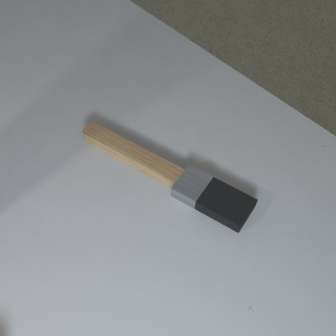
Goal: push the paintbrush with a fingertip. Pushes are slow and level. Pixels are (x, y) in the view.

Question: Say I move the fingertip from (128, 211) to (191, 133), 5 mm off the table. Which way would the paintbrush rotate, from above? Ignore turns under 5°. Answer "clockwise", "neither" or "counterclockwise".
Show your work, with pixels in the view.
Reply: In the view, it goes mostly up.
The center of mass is at (172, 175).
The push's line passes left of the center of mass.
Pushing up, left of the center of mass, turns it clockwise.
Answer: clockwise
